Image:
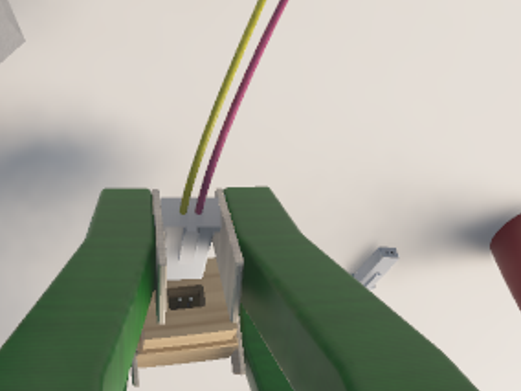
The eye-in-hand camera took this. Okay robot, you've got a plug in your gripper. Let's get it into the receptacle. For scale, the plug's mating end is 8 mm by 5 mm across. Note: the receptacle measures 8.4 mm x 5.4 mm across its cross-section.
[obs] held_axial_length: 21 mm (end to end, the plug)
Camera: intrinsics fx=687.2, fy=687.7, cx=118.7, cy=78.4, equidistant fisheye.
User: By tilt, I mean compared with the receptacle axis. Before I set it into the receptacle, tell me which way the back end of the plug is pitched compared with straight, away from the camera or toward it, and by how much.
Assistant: Away from the camera by 5°
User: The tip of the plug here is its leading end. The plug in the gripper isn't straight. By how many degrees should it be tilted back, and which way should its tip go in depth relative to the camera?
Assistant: 5°, tip away from the camera
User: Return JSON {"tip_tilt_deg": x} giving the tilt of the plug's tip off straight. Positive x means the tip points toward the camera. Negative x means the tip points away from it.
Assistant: {"tip_tilt_deg": 5}
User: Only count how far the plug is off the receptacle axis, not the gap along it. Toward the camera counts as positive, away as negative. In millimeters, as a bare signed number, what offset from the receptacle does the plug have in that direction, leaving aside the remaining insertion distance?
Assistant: 5
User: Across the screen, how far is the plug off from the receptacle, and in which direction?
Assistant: 3 mm to the left
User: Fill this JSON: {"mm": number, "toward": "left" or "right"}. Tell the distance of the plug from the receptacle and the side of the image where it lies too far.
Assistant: {"mm": 3, "toward": "left"}
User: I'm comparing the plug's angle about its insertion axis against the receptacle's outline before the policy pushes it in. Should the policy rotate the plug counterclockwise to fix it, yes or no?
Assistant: Yes.
